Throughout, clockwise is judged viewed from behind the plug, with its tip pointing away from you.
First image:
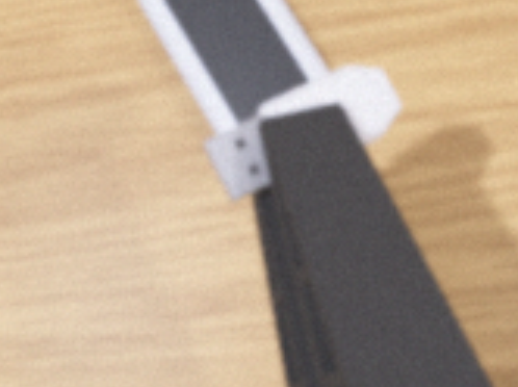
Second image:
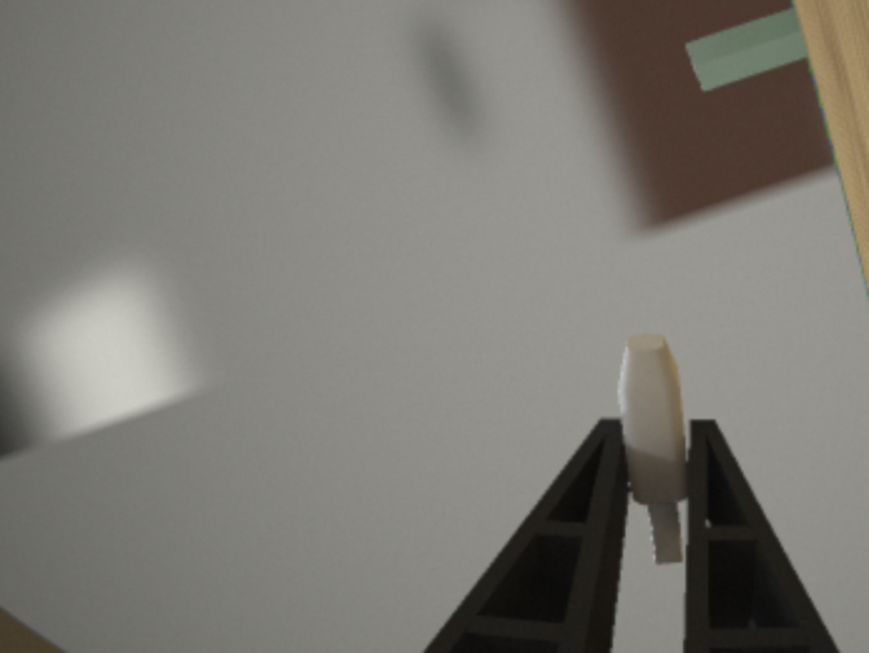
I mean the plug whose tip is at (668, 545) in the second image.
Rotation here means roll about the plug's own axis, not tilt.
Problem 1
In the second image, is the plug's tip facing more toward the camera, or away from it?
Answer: Away
